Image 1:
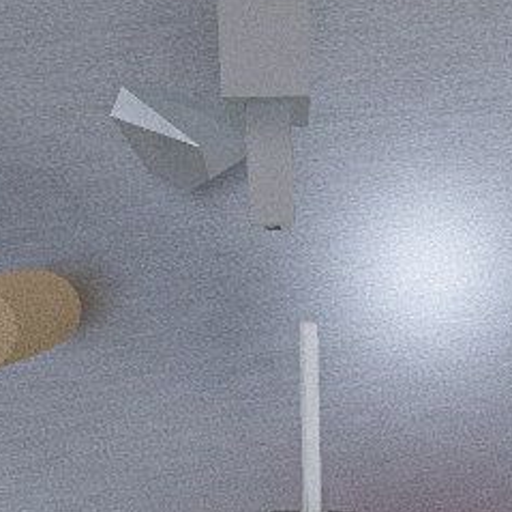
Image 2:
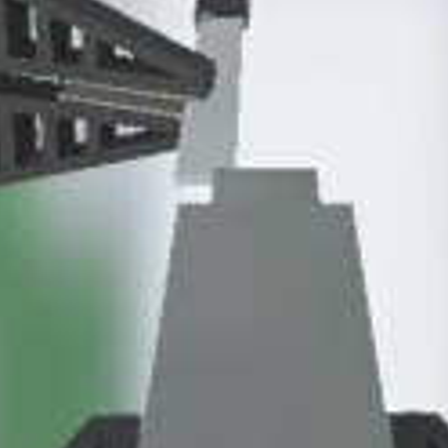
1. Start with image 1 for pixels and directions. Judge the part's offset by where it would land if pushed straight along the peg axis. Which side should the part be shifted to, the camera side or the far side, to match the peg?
The camera side, 7 mm.

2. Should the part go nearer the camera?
Yes

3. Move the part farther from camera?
No

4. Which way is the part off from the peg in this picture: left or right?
left

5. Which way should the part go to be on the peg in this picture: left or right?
right

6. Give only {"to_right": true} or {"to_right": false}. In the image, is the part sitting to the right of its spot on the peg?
{"to_right": false}
